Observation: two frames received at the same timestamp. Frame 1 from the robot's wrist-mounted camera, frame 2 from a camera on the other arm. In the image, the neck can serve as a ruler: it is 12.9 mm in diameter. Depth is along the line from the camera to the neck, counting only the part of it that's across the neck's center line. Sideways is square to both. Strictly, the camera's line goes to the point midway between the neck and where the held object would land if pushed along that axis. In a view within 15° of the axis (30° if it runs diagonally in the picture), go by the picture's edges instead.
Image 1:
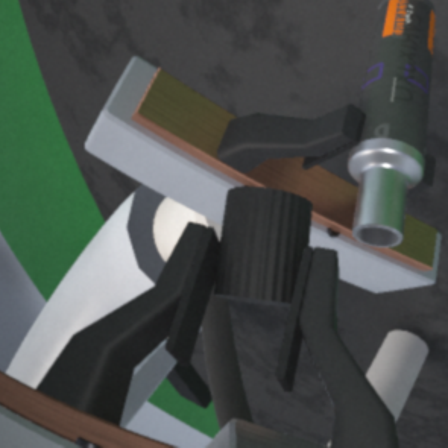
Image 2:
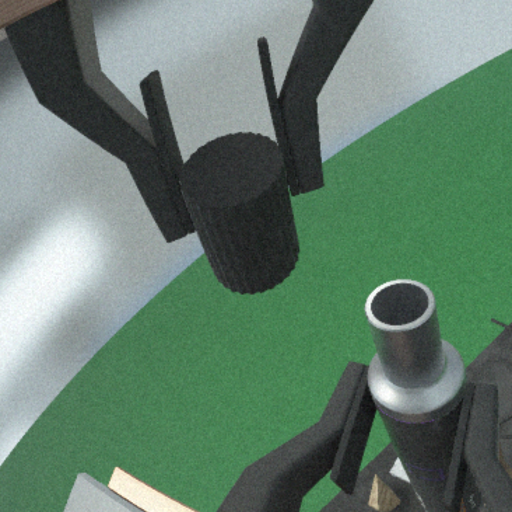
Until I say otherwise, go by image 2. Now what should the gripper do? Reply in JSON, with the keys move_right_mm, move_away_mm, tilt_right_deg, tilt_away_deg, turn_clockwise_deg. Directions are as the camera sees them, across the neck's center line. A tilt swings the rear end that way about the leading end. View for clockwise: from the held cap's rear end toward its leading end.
{"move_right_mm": 23.6, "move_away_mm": -20.6, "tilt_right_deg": -4, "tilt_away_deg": 14, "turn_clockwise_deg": 0}
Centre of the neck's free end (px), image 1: (377, 236)
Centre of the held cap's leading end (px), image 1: (269, 199)
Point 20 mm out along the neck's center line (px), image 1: (368, 312)
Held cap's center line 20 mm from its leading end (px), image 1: (260, 292)
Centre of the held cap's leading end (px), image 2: (255, 254)
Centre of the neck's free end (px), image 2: (399, 303)
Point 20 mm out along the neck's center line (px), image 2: (381, 207)
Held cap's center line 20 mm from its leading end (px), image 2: (232, 175)
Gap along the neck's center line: 4.9 mm
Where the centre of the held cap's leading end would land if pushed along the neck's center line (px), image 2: (262, 273)
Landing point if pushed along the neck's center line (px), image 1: (274, 180)
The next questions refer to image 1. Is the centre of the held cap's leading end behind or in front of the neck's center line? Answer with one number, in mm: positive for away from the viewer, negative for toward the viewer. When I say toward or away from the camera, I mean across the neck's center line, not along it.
-17.5
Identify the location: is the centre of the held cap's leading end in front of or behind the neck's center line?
In front
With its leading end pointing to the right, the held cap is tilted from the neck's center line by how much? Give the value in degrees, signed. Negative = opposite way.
-5
